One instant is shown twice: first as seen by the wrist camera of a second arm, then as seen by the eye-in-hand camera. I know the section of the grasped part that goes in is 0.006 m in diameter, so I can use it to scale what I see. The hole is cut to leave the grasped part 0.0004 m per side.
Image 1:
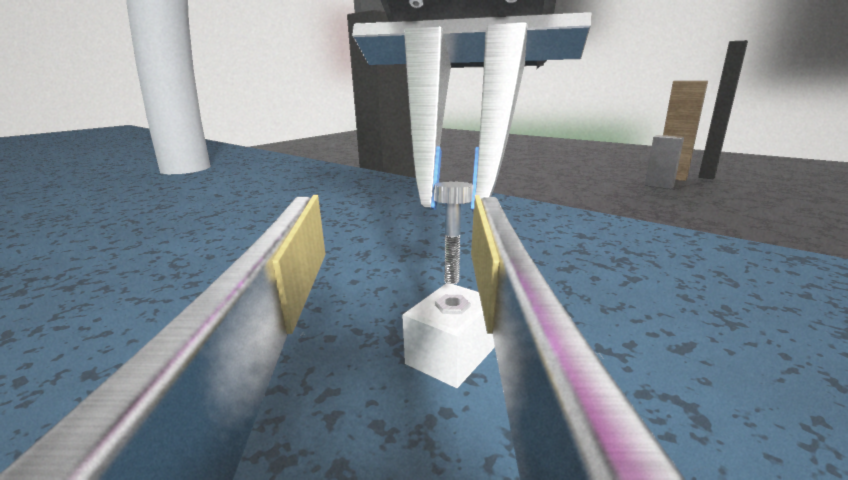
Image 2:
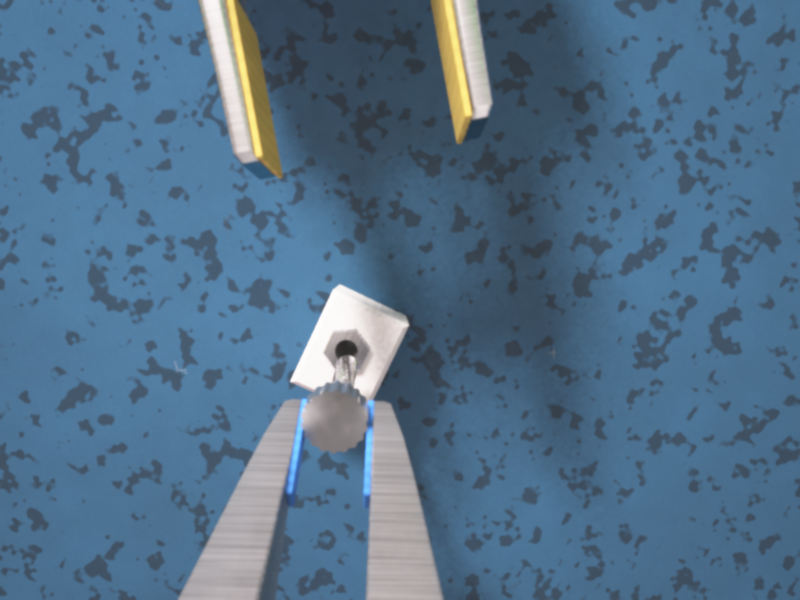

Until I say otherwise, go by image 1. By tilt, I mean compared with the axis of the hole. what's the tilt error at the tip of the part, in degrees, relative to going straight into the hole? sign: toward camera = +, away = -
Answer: +6°
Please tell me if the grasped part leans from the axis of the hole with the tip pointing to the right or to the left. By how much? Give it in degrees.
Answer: 1° left
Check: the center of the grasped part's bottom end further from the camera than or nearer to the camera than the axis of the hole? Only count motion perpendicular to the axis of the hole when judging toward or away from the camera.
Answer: further
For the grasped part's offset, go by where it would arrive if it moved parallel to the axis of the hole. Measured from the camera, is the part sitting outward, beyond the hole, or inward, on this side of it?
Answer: Outward
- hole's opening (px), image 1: (452, 301)
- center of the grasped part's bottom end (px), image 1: (451, 281)
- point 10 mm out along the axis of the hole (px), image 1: (452, 279)
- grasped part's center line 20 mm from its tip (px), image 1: (452, 232)
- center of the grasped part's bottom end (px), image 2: (347, 365)
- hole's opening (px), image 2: (346, 351)
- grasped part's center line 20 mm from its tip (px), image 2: (341, 390)
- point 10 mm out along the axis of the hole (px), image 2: (343, 357)
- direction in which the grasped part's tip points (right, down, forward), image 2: [-0.01, -0.20, 0.98]
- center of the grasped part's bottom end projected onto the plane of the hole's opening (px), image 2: (348, 359)
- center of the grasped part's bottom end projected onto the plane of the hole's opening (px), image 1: (451, 298)
